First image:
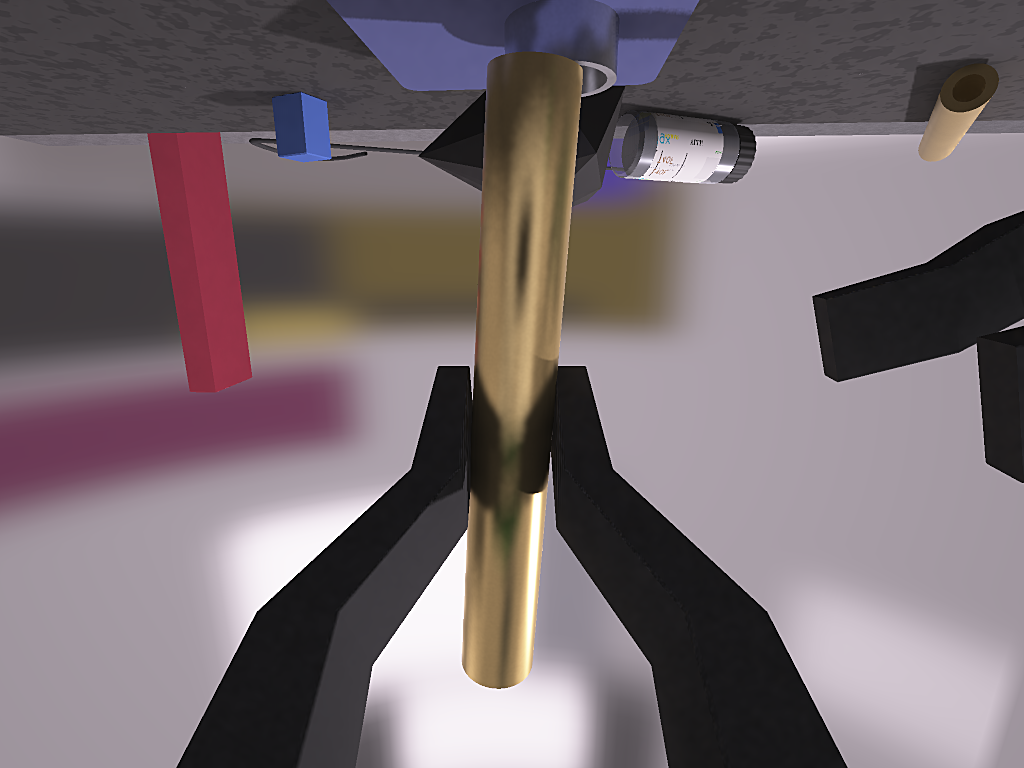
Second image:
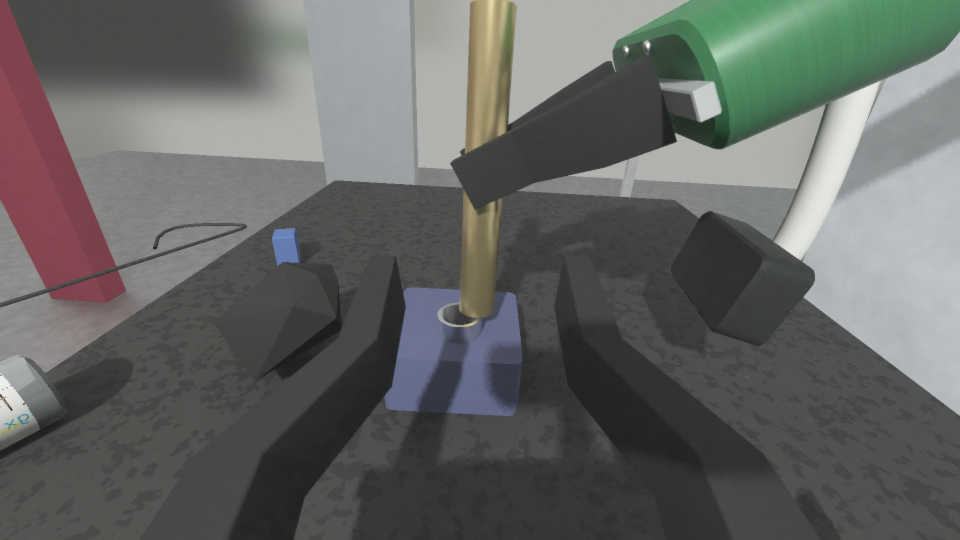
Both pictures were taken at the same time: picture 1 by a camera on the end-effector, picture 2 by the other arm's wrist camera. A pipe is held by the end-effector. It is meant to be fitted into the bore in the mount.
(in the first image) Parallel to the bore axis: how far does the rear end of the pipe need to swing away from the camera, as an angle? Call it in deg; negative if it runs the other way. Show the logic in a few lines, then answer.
If it were straight, the pipe would be seen about 72° from end-on
It's seen about 72° from end-on
Its rear end leans 72 - 72 = 0°
Answer: 0
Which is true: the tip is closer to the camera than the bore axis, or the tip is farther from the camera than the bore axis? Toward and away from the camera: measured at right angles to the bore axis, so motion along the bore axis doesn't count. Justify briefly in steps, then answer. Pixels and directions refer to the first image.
The first image: tip at [535, 71], bore at [560, 81]
The second image: tip at [476, 308], bore at [459, 314]
Let g be the gap along the axis, d the offset away from the first image's camera, and s the offset to the right in the first image
s ≈ -5.1 mm
In the first image it looks -1.9 mm out along the axis: 0.96 g + 0.3 d + 0.01 s = -1.9
In the second image it looks 8.9 mm across the axis (right is positive): -1.0 d - 0.07 s = 8.9
Solving: g = 0.7 mm, d = -8.5 mm
Answer: Closer
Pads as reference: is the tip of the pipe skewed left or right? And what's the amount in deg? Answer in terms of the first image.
Right, 3°
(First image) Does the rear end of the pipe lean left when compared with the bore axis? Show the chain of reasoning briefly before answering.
Tip at [535, 71]
50 mm back along its center line: [518, 326]
If it were straight, that would be at [532, 327]
The difference has a component of 13.8 px left
At about 4.55 px/mm, that's 13.8 / 4.55 = 3.0 mm
Its rear end leans asin(3.0 / 50) = 3° that way, so its tip points right
Answer: Yes
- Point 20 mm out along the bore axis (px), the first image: [557, 183]
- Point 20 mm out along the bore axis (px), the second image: [460, 280]
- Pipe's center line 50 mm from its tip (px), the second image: [481, 218]
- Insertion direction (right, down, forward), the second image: [-0.05, 0.89, 0.45]
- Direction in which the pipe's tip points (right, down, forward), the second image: [-0.05, 0.92, 0.40]
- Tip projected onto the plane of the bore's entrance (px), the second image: [476, 310]
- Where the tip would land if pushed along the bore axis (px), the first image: [535, 67]
